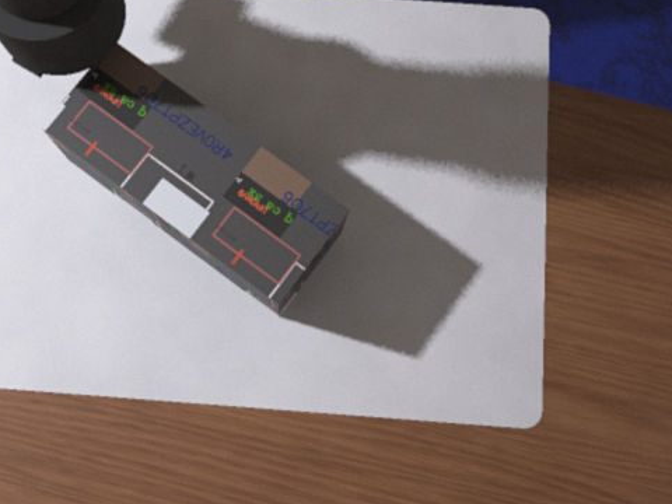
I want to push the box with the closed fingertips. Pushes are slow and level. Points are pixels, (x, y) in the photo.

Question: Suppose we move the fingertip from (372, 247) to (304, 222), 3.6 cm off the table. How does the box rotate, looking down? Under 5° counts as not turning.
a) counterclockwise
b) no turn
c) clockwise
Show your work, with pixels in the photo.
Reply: In the photo, it goes mostly left.
The center of mass is at (199, 183).
The push's line passes through the center of mass.
Pushing left, through the center of mass, slides it with almost no turn.
Answer: b
